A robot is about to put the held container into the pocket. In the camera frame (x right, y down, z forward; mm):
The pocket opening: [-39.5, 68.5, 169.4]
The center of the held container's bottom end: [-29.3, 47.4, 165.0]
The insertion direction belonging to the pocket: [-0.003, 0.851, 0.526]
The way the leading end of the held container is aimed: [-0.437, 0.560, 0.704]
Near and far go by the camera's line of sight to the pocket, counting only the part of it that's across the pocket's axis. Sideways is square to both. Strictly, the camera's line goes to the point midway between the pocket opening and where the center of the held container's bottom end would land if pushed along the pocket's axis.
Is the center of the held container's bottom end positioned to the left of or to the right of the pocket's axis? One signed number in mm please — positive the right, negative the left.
11.8
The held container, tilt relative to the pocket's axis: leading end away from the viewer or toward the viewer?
away
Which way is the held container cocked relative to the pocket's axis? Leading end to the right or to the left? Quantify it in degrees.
left, 19°
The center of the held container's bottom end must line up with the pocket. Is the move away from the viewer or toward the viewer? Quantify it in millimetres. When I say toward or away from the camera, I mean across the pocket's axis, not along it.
toward, 4.1 mm
